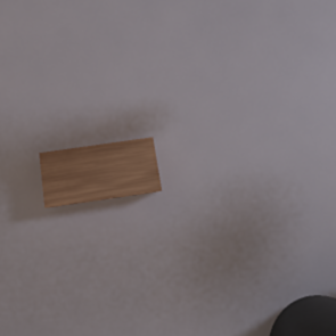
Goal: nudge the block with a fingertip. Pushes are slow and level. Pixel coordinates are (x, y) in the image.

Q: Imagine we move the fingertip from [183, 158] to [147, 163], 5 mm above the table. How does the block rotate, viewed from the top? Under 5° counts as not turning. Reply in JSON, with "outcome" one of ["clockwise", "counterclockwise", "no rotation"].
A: {"outcome": "no rotation"}
